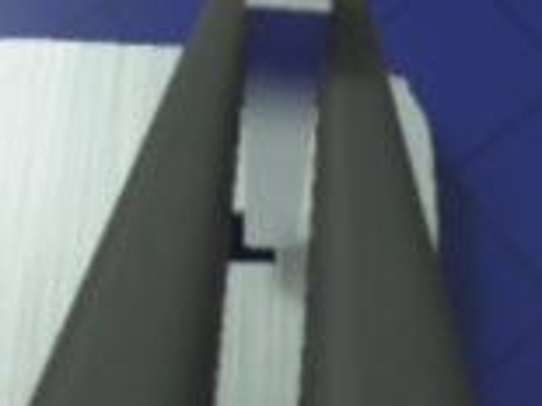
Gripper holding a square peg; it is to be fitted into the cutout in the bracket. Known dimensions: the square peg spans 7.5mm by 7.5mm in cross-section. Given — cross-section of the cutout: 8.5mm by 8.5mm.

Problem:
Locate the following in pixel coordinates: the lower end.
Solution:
(271, 224)

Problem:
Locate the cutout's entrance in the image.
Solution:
(250, 236)

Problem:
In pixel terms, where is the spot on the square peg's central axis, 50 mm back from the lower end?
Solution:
(283, 68)

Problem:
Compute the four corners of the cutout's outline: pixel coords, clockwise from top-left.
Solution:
(224, 210), (278, 212), (277, 262), (222, 260)

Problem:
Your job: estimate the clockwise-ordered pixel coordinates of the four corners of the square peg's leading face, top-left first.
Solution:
(248, 199), (297, 203), (294, 249), (244, 245)

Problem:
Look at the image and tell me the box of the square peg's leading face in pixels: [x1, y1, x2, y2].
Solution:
[244, 199, 297, 249]

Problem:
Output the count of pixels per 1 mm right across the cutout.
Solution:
6.4

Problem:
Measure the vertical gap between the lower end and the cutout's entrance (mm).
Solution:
6.7 mm

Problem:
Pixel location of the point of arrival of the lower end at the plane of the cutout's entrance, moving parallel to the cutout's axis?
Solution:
(270, 238)

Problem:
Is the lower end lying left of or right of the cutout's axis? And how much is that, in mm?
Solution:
Right, 3.1 mm

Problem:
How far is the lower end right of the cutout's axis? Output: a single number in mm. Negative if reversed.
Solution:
+3.1

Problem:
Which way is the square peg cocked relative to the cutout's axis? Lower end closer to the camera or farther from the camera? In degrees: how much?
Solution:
0°

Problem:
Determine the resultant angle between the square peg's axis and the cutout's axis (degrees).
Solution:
0°
